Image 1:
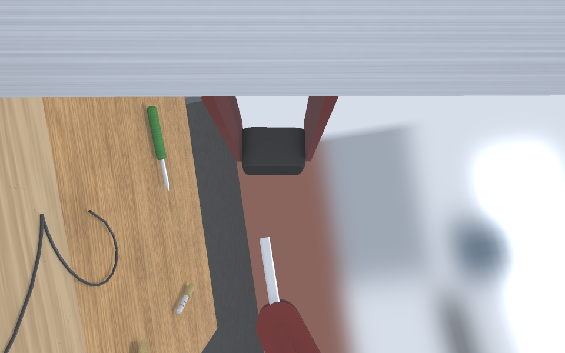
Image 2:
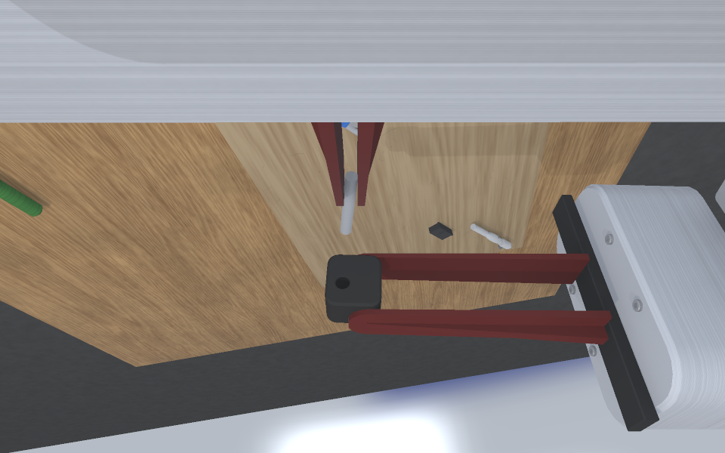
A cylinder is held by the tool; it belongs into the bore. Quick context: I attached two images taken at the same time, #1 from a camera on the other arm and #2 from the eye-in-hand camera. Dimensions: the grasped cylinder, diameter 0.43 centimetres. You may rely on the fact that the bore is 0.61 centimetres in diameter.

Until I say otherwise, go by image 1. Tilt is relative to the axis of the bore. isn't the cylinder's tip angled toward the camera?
no

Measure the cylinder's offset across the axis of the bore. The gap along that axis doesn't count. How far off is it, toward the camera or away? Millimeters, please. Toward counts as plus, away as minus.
+1.7 mm

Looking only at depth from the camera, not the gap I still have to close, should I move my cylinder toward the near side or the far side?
Toward the far side.

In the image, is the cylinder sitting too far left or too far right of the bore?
Left

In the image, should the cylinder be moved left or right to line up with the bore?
Right

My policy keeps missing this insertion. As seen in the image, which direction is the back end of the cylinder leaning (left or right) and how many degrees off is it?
Right, 9 degrees

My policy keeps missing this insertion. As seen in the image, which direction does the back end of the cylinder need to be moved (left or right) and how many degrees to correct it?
Left, 9 degrees
